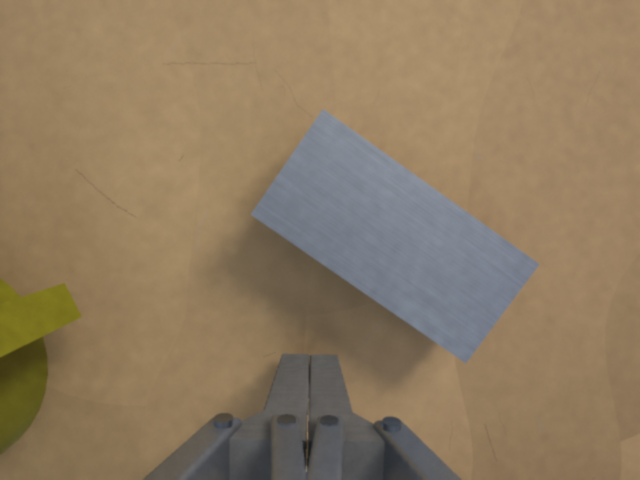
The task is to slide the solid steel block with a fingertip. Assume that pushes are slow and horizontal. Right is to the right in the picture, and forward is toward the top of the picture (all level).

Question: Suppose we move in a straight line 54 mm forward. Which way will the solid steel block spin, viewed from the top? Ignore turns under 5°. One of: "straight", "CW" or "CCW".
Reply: CW
